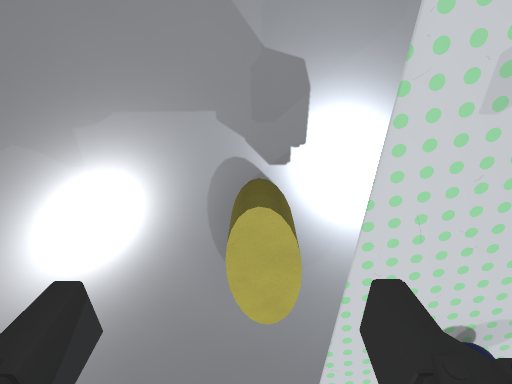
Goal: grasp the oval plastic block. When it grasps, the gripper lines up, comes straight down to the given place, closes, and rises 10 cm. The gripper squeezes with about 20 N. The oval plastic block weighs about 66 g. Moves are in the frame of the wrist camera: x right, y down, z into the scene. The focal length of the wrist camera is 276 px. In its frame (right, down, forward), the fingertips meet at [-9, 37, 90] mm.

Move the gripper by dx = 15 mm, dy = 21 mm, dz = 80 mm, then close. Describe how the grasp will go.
It's held firmly, and lifts cleanly.

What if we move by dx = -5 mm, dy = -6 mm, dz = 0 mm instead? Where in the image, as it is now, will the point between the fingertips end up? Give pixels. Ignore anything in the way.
[213, 289]

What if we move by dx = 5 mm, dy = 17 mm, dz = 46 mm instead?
[248, 303]
